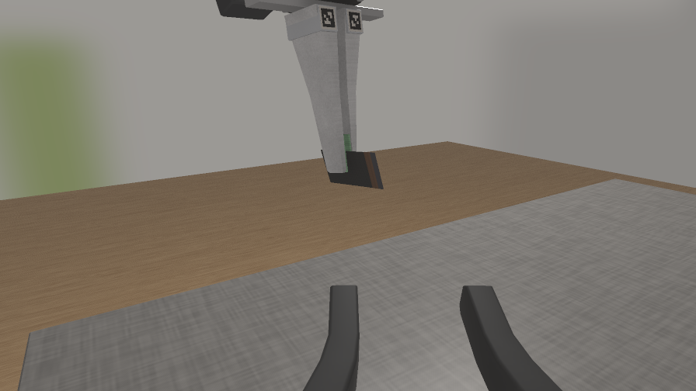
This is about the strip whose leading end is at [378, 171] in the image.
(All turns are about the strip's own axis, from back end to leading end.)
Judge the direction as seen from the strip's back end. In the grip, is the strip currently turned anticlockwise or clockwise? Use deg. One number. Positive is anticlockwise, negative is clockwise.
-16
